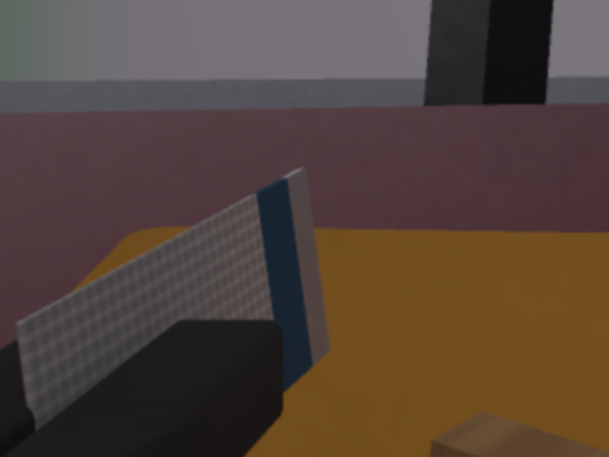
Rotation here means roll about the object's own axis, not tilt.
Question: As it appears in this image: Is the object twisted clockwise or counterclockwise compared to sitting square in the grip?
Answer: counterclockwise
